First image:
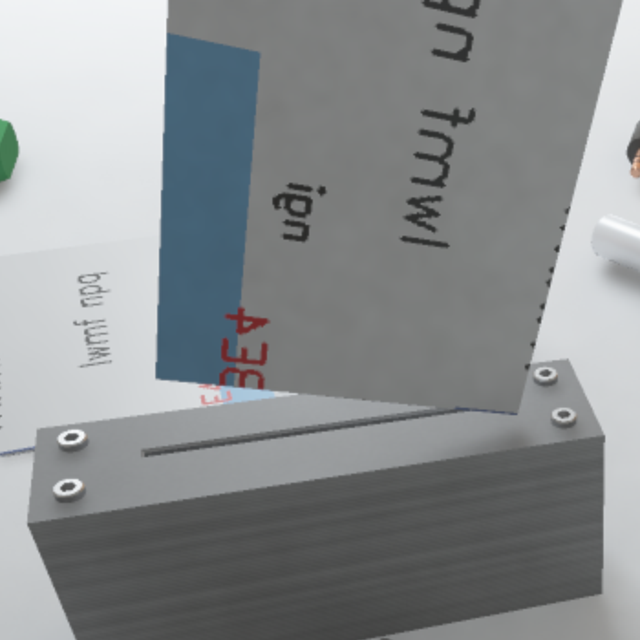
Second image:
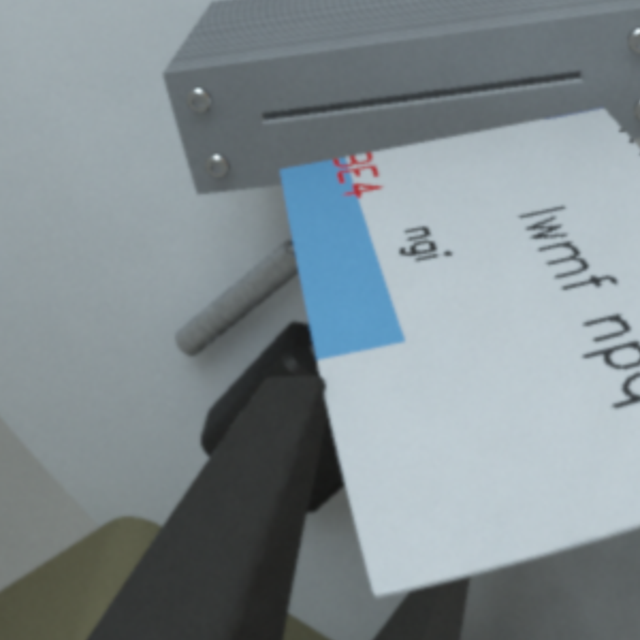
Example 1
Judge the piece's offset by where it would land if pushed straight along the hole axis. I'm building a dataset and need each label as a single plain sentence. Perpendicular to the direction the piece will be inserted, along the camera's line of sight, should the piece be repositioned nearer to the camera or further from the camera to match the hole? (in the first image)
It should be repositioned further from the camera.
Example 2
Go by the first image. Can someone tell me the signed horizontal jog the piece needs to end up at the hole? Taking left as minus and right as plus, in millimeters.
-4.1 mm
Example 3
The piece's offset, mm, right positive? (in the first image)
4.1 mm
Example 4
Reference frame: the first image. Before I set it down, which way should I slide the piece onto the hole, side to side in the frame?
Left
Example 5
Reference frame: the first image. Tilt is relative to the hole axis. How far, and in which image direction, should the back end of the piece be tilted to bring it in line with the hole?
14° to the left
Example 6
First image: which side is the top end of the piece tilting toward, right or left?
right
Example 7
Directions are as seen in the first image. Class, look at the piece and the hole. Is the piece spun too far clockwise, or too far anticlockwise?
clockwise
